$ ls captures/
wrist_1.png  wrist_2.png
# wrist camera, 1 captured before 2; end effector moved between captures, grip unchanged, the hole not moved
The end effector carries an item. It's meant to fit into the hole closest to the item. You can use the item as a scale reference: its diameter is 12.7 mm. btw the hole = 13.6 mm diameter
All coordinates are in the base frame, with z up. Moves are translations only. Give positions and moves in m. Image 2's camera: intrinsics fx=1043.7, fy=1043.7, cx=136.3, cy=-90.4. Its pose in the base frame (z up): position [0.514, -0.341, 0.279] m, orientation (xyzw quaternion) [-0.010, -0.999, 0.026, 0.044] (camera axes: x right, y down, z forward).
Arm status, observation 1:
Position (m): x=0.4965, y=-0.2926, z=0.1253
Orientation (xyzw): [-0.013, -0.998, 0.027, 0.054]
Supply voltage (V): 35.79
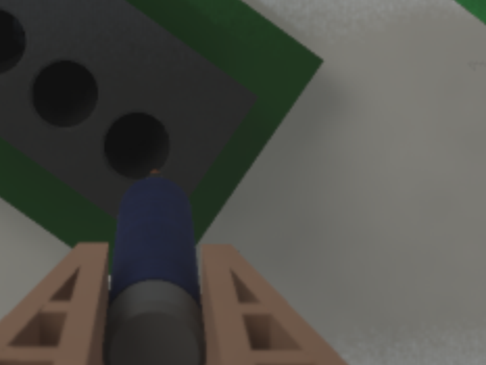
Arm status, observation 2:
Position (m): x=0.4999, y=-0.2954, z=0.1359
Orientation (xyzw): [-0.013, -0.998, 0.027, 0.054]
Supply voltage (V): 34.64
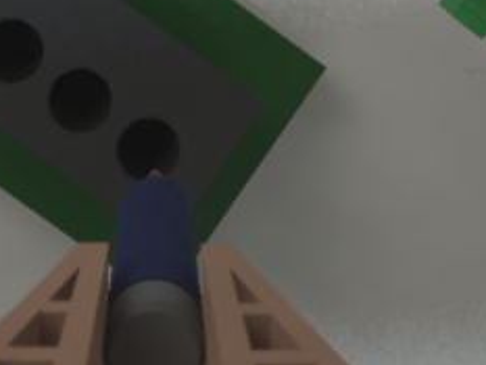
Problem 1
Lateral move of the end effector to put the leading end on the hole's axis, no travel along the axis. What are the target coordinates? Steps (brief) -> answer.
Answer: Now at x=0.4999, y=-0.2954, z=0.1359
Move by x=-0.0002, y=-0.0023, z=0.0000
x: 0.4999 - 0.0002 = 0.4997
y: -0.2954 - 0.0023 = -0.2977
z: 0.1359 + 0.0000 = 0.1359
Answer: x=0.4997, y=-0.2977, z=0.1359
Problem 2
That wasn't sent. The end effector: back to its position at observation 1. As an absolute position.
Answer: x=0.4965, y=-0.2926, z=0.1253
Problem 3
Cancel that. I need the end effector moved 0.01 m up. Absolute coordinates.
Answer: x=0.4999, y=-0.2954, z=0.1459
